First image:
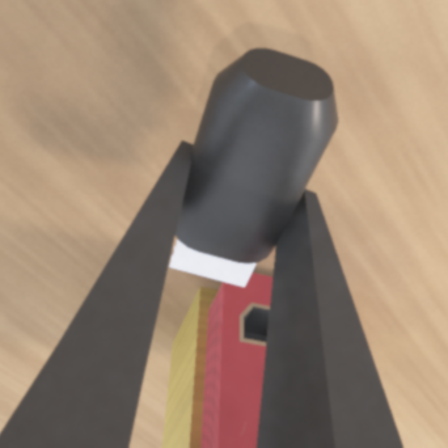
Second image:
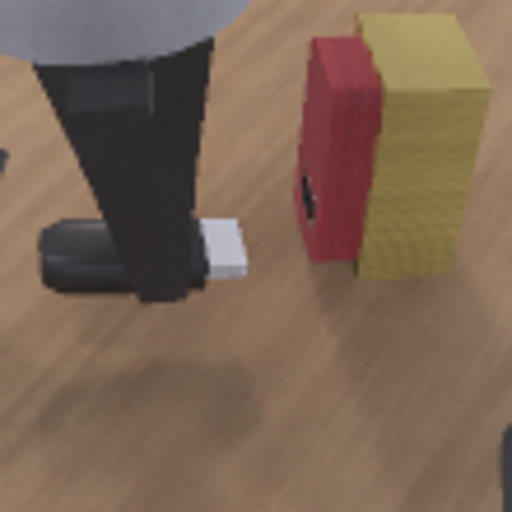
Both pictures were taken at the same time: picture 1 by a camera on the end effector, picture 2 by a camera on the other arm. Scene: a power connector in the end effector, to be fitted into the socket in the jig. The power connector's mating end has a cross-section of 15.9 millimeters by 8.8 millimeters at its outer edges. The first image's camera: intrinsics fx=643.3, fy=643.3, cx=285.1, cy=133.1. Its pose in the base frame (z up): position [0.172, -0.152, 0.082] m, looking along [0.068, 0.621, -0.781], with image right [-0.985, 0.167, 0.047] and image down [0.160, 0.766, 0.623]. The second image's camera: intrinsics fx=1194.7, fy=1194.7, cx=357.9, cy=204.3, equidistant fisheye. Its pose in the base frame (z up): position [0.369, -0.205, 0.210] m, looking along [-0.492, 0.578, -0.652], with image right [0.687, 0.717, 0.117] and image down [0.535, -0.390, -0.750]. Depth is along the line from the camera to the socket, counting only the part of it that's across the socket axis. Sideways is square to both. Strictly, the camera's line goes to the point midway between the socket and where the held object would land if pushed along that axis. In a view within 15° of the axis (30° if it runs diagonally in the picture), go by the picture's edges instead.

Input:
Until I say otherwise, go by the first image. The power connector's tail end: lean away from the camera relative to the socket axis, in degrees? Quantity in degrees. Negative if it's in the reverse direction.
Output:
-7
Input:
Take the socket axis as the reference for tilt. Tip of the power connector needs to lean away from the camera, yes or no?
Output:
No
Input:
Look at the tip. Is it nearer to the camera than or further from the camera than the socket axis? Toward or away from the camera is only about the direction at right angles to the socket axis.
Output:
Nearer
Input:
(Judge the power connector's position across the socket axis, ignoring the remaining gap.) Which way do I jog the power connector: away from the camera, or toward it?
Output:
away
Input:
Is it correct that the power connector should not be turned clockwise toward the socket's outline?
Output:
Yes
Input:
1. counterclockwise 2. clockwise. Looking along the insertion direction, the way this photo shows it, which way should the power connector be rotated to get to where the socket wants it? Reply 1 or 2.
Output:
1
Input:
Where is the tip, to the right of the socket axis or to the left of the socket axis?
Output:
Left
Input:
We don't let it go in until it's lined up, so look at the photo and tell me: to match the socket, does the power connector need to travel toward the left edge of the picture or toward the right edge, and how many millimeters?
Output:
Toward the right edge, 20 mm
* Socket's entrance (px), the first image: (275, 327)
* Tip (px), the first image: (210, 260)
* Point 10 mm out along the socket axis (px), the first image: (291, 303)
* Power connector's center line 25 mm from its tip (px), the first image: (242, 184)
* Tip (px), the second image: (239, 251)
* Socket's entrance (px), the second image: (307, 199)
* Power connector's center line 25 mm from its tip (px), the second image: (146, 254)
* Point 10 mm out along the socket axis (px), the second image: (272, 201)
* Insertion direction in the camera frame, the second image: [0.97, -0.05, 0.24]
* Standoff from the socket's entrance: 23 mm
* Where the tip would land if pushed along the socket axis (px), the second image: (325, 246)
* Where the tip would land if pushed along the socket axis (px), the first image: (180, 323)
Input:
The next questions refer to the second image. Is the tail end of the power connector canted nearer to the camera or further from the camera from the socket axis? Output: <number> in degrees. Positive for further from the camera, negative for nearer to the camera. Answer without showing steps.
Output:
-7
